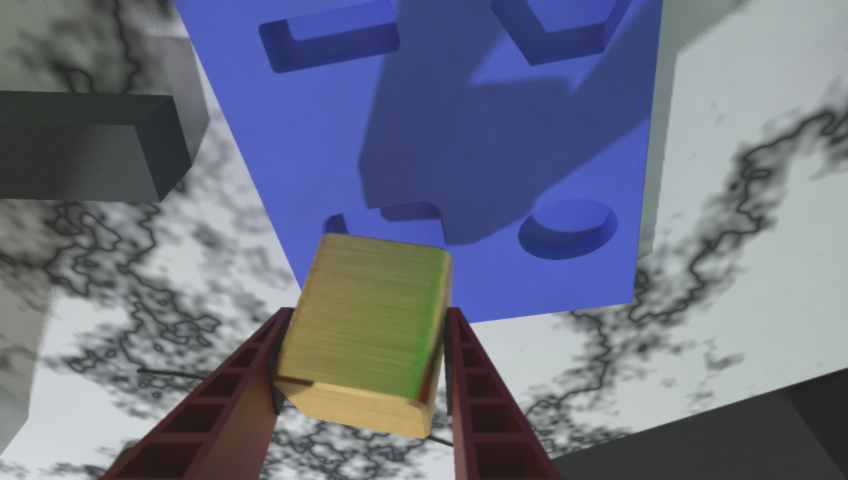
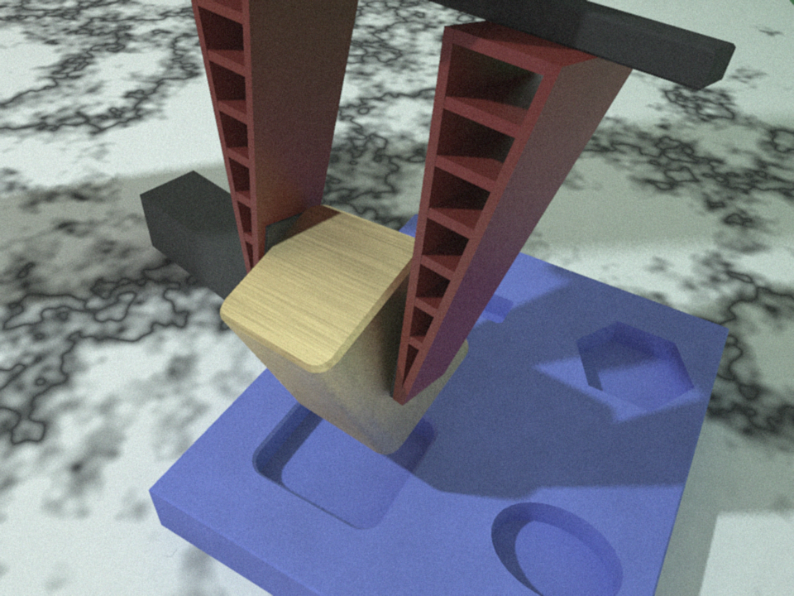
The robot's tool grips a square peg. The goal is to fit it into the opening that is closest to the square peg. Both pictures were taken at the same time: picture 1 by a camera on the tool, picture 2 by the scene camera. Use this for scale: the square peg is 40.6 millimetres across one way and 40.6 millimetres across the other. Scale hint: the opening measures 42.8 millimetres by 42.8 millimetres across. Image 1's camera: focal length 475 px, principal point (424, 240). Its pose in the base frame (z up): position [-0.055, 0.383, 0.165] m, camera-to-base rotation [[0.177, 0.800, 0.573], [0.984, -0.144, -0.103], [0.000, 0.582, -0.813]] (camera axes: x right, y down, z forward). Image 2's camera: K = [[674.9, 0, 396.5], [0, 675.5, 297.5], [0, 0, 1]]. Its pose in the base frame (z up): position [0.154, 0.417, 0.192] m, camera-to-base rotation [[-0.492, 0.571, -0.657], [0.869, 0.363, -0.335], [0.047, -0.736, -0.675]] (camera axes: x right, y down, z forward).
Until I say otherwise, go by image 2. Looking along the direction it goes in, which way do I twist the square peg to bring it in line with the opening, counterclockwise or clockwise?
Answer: Twist it 10° counterclockwise.

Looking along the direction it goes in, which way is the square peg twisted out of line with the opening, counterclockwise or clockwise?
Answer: It's twisted 10° clockwise out of line.

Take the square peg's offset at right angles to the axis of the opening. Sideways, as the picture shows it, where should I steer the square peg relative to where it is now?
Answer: Further left

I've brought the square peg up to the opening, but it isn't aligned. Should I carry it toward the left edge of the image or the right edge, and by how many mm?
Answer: The left edge, 9.5 mm

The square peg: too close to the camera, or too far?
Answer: Too far

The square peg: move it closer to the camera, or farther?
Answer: Closer

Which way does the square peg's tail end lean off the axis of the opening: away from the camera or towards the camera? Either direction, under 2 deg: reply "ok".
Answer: Towards

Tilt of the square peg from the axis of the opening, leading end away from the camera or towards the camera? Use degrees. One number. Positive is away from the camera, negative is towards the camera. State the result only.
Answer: 9

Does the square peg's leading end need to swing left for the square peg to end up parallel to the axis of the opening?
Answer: Yes

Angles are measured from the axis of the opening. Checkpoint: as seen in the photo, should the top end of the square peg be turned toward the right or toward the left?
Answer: right
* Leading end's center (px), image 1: (391, 271)
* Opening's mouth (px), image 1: (390, 256)
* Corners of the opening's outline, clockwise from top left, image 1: (320, 218), (436, 200), (453, 290), (351, 303)
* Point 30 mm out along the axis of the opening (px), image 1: (385, 311)
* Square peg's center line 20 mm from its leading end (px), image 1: (377, 328)
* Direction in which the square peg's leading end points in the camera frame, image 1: [0.18, -0.82, 0.54]
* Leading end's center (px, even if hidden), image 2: (381, 372)
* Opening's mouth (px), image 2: (347, 444)
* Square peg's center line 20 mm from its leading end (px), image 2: (355, 334)
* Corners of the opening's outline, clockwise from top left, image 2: (328, 370), (441, 425), (371, 534), (246, 464)
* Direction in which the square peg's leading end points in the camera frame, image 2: [0.32, 0.58, 0.75]
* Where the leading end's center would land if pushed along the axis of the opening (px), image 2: (378, 423)
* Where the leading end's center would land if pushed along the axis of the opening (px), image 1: (395, 230)
